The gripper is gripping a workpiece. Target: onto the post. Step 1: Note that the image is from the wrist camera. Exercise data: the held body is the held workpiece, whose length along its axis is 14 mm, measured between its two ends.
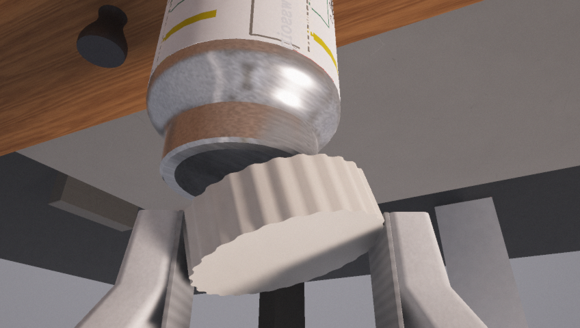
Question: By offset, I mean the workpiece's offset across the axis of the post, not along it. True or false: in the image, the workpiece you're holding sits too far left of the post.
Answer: False
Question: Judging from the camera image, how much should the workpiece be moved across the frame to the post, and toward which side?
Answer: 9.9 mm toward the left
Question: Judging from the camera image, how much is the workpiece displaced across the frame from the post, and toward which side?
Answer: 9.9 mm toward the right
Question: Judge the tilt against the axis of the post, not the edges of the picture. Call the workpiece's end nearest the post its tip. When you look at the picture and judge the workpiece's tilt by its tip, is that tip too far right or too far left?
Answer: The tip is too far left.
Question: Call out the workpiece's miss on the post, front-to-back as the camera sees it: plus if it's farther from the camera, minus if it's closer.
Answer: -1.8 mm
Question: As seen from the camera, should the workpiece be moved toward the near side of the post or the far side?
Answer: far
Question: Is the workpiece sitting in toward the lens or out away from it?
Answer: in
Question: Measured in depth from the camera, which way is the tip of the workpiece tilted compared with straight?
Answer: Away from the camera
